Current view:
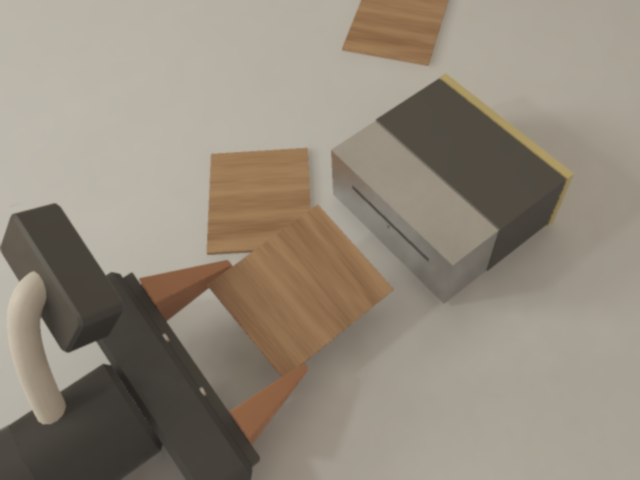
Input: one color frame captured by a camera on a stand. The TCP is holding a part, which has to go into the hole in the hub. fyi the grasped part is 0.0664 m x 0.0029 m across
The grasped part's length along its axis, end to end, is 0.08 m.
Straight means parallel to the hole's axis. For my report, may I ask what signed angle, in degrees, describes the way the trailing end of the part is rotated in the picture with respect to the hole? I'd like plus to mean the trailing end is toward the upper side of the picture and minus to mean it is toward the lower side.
-2°
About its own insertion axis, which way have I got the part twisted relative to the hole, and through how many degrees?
Clockwise, through 12 degrees.
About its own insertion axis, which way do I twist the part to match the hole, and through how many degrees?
Counterclockwise, through 12 degrees.
